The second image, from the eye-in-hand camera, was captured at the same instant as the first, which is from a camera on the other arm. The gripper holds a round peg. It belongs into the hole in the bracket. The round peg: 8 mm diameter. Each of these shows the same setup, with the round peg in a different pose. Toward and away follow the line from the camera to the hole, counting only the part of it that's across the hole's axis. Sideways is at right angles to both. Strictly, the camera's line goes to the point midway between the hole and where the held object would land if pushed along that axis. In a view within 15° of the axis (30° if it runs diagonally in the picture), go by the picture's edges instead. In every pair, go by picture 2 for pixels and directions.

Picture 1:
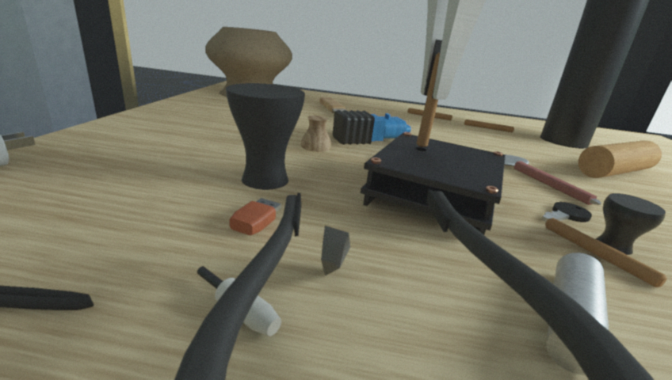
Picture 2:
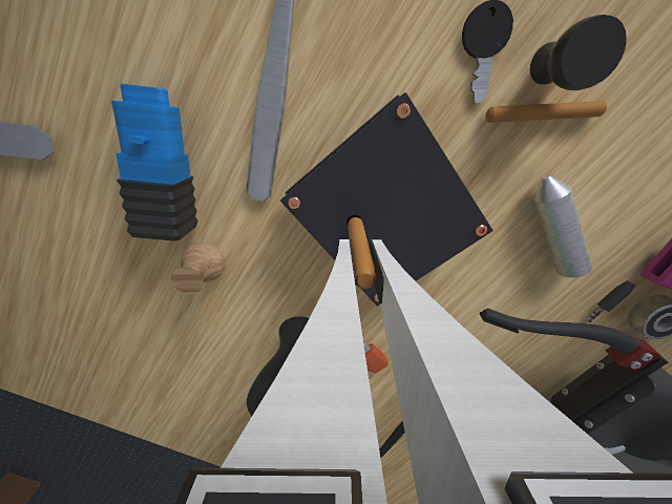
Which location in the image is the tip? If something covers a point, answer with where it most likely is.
[355, 223]

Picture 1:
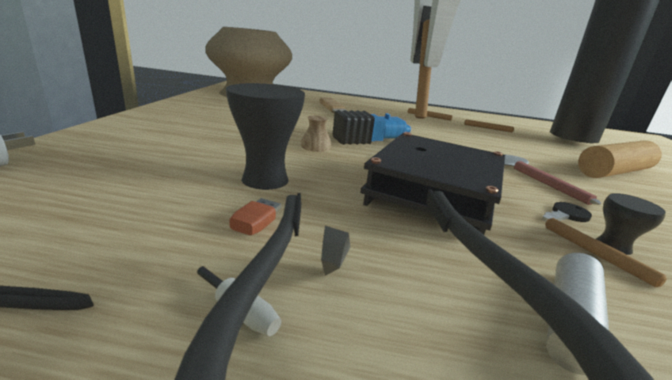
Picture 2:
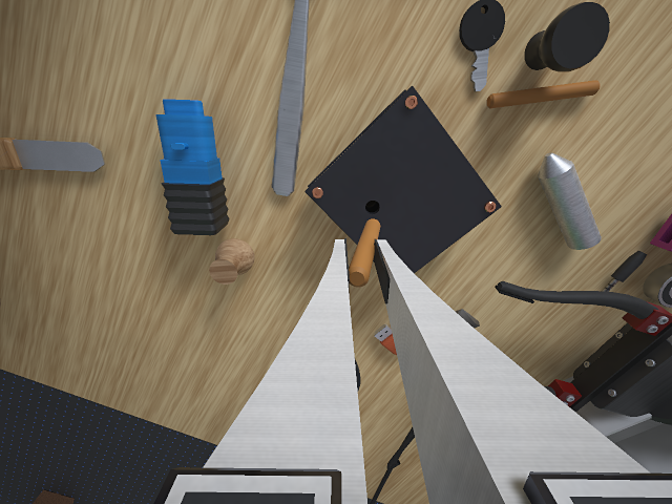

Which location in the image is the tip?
[373, 225]

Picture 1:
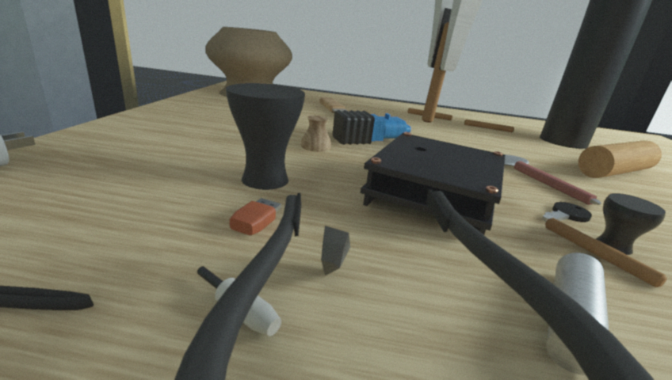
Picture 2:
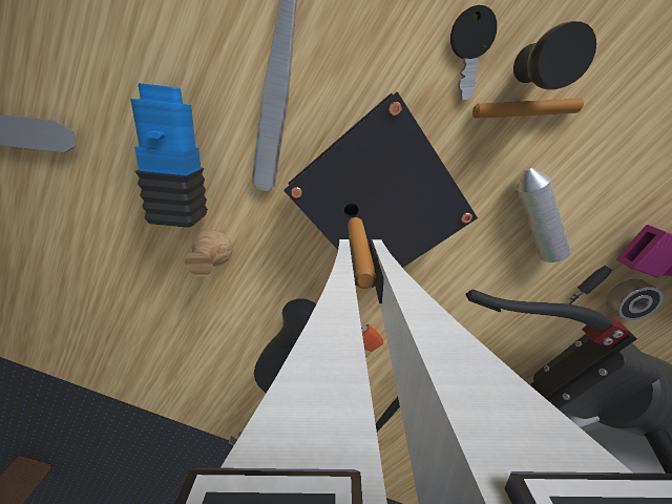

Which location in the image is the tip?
[355, 223]
